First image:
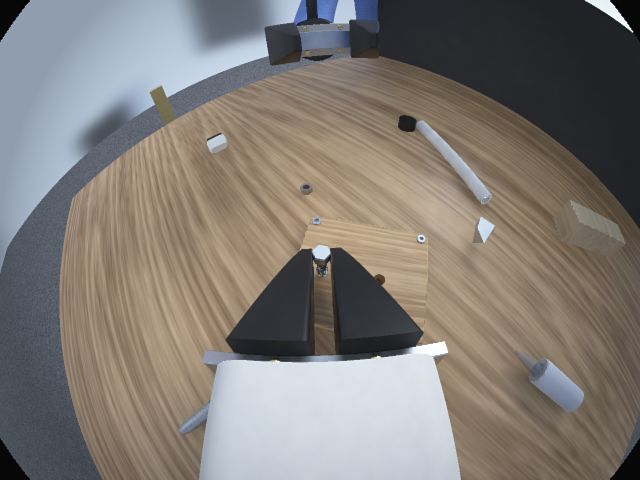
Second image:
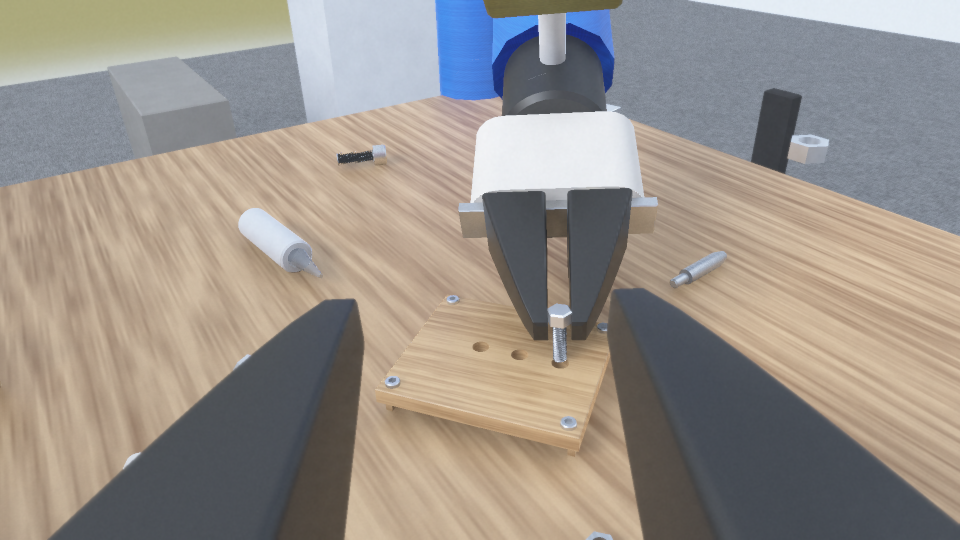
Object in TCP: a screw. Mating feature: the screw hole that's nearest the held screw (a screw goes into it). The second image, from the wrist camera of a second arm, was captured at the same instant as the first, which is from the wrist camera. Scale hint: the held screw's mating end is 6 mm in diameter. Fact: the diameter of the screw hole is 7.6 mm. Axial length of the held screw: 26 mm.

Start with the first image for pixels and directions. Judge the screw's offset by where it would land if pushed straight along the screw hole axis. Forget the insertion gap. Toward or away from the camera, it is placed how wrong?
Too much toward the camera
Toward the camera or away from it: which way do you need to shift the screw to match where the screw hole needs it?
Away
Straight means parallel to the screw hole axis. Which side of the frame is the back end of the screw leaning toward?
Right
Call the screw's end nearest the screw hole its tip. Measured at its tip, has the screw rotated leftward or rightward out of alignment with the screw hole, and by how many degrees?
Leftward, 2.2°
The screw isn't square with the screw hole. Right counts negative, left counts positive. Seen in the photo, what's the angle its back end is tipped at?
-2.2°
